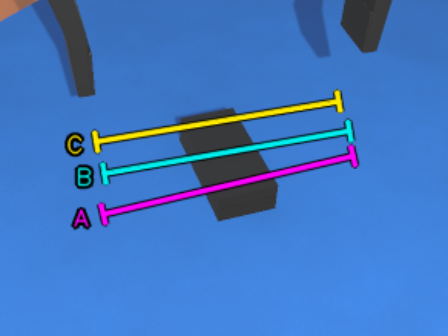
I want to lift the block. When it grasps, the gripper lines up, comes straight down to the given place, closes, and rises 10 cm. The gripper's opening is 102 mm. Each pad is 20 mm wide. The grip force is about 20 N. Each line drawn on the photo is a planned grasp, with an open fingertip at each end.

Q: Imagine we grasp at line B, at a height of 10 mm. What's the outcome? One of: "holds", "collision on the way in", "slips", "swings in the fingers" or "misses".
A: holds
